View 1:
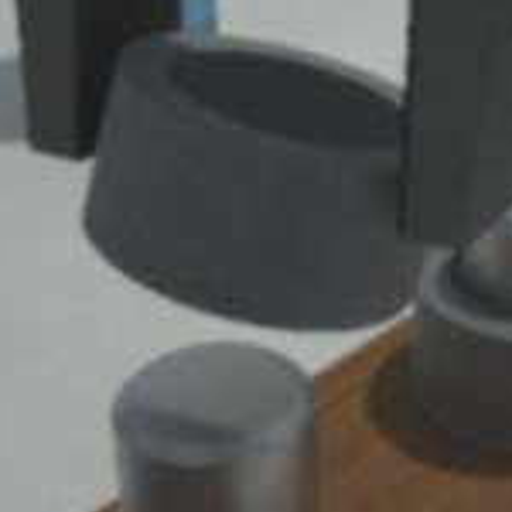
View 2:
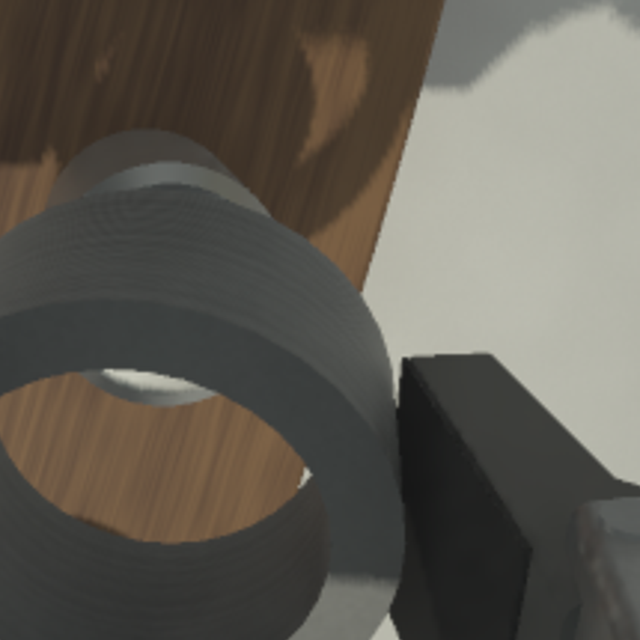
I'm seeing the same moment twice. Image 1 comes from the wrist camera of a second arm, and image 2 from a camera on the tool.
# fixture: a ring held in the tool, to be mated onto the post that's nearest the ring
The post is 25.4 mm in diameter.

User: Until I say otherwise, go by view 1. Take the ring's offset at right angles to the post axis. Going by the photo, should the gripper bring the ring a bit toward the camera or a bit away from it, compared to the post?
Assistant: A bit toward the camera, 4.0 mm.

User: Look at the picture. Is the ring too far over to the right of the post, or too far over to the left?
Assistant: right

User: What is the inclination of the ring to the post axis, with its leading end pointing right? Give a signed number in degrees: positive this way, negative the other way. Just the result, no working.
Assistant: -16.6

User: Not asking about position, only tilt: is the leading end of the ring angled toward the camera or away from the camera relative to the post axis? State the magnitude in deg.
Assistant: 5.1° toward

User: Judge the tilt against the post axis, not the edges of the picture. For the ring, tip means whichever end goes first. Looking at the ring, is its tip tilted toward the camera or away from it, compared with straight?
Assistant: toward
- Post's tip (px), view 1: [214, 389]
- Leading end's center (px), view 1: [251, 250]
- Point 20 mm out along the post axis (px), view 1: [205, 248]
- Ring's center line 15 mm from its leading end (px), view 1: [281, 138]
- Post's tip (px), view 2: [168, 290]
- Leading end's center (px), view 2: [158, 405]
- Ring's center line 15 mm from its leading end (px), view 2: [135, 503]
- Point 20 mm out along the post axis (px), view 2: [189, 344]
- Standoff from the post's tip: 17.1 mm
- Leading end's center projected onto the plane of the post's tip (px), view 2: [144, 352]
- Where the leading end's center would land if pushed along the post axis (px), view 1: [257, 367]
